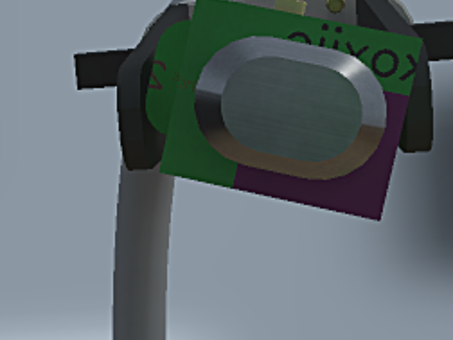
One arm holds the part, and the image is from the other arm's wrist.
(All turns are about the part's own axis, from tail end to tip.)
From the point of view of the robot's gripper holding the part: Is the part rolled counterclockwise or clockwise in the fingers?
counterclockwise
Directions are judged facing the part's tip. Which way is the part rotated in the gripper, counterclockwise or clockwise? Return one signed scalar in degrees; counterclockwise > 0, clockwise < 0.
-16
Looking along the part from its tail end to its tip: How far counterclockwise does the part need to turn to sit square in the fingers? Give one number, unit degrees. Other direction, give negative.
-16
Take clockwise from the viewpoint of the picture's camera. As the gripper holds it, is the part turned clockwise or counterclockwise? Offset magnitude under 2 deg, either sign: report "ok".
clockwise
